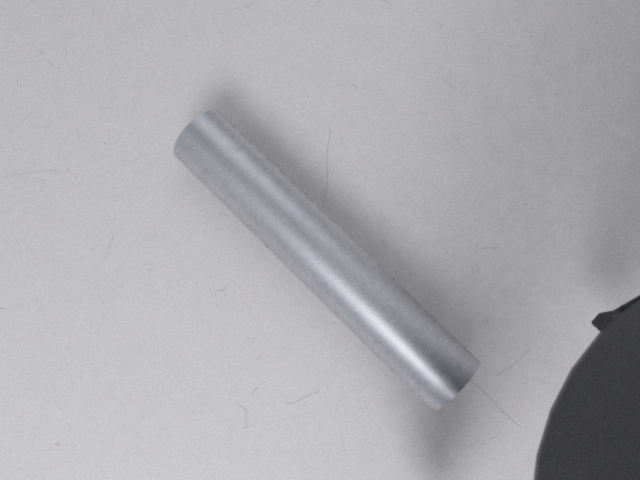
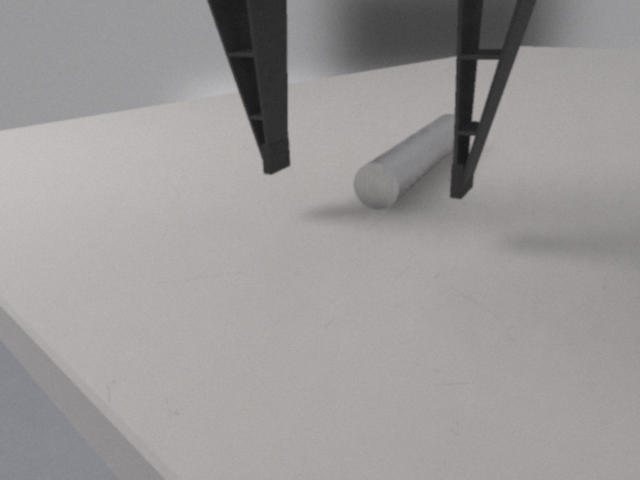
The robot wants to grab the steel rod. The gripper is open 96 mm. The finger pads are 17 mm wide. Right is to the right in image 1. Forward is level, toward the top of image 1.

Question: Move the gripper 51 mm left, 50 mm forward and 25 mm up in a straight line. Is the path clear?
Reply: Yes
